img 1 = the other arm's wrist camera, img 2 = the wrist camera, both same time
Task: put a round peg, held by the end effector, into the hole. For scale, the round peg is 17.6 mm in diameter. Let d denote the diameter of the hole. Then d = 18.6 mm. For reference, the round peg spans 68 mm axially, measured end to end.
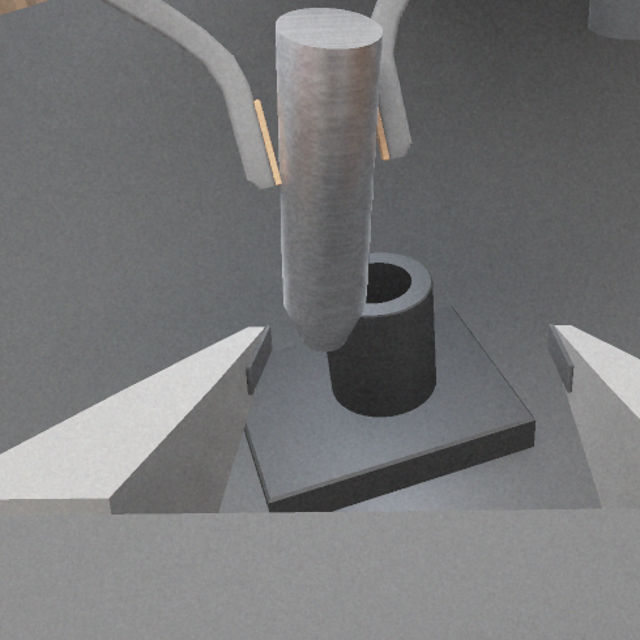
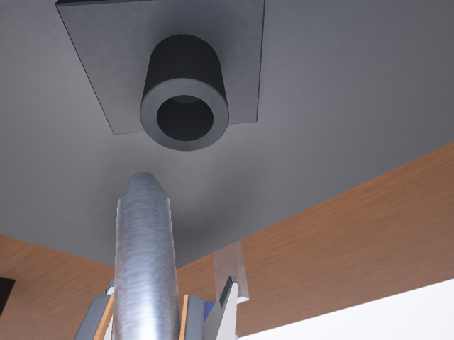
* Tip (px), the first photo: [324, 337]
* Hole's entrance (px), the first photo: [375, 282]
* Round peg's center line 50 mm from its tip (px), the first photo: [327, 129]
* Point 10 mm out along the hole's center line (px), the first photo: [372, 248]
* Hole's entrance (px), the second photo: [185, 119]
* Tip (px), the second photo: [143, 179]
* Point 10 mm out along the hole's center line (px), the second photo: [185, 139]
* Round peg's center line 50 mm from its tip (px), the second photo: [148, 330]
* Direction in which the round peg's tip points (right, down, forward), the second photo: [-0.21, -0.79, 0.58]
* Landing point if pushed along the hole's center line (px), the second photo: [144, 171]
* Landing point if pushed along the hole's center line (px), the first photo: [326, 352]
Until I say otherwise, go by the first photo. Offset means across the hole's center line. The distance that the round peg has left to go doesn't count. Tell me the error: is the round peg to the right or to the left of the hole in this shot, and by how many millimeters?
To the left, 13.4 millimeters
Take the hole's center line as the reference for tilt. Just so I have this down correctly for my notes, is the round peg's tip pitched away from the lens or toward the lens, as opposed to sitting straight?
Away
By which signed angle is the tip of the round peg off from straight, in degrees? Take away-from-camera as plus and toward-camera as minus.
+4.7°
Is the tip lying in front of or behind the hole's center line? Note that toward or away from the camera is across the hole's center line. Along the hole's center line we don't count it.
In front
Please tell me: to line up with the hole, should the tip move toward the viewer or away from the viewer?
Away
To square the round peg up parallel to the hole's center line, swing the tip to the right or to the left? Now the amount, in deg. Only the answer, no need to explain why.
Right, 7.1°
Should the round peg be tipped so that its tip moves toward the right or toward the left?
Its tip should move toward the right.
